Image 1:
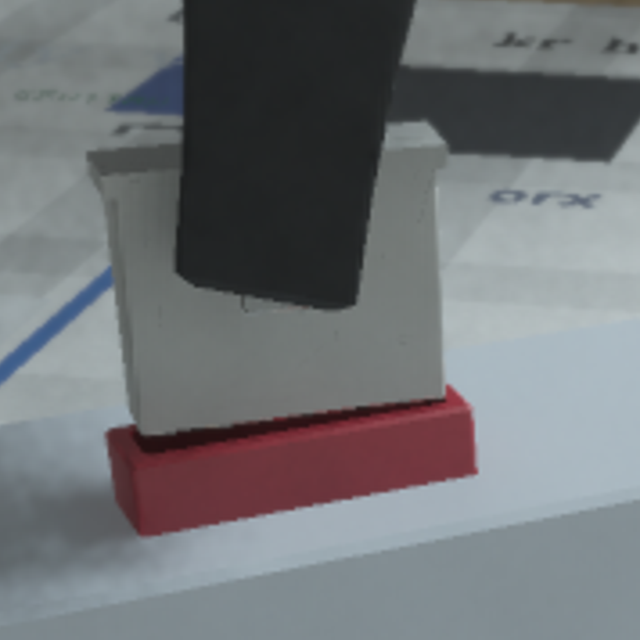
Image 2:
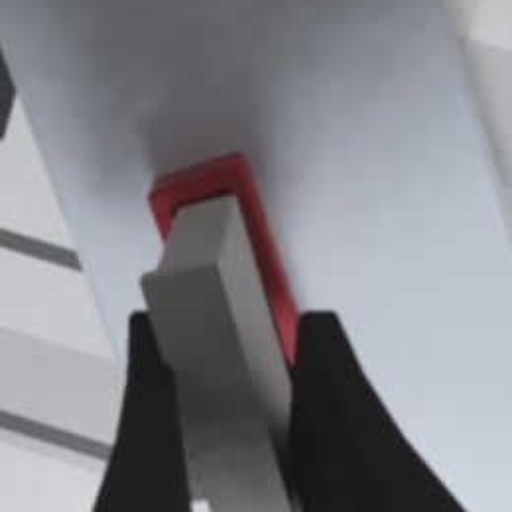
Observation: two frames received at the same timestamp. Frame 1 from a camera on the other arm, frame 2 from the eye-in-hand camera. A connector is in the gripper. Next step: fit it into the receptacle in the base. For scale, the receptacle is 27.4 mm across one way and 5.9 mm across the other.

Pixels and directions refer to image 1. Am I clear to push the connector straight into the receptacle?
Not yet. Tilt the connector's back end 3° away from the camera, pivoting on its leading end. Twist it 3° counterclockwise, as seen from its back end. Then guide it straight in.
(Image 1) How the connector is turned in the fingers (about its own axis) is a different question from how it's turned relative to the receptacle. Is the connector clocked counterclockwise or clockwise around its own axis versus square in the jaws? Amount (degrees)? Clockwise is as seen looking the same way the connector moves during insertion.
Counterclockwise, 17°
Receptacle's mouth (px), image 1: (290, 416)
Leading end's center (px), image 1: (290, 405)
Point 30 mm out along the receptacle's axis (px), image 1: (249, 68)
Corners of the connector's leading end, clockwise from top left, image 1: (128, 412), (429, 373), (448, 398), (141, 438)
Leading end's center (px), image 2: (246, 337)
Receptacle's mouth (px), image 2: (247, 333)
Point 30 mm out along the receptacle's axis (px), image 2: (244, 471)
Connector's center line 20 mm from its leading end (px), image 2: (233, 431)
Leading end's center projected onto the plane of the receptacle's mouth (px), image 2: (246, 334)
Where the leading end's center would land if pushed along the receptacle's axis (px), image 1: (291, 416)
